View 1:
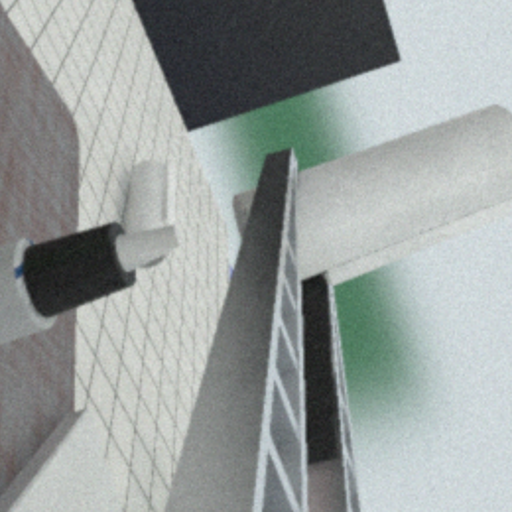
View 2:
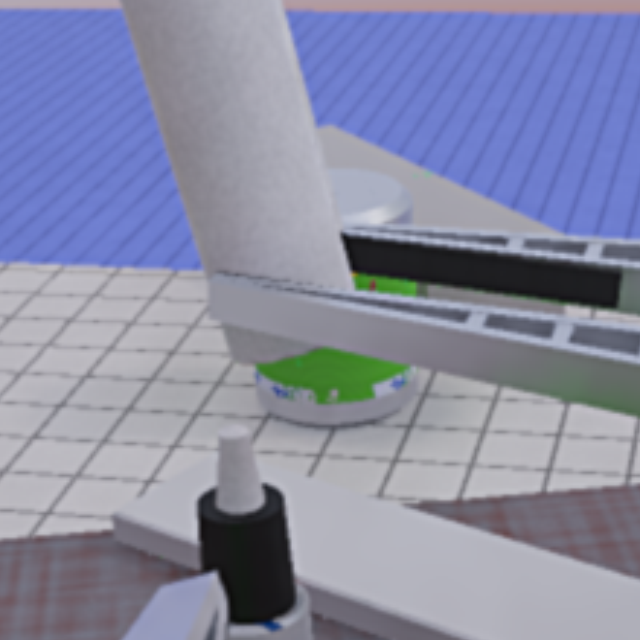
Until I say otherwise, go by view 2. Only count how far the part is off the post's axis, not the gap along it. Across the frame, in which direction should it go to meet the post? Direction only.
left
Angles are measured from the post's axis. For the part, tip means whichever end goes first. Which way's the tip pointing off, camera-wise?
Toward the camera.
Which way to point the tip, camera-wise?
Away from the camera.
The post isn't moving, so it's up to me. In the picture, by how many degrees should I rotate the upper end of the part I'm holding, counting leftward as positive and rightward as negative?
-12°
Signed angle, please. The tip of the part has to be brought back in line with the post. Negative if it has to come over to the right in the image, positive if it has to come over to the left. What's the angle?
12°
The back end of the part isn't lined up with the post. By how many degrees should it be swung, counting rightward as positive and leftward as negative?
+12°
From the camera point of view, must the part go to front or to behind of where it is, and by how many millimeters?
To behind, 2.2 mm
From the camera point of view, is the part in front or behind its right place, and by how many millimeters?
In front, 2.2 mm
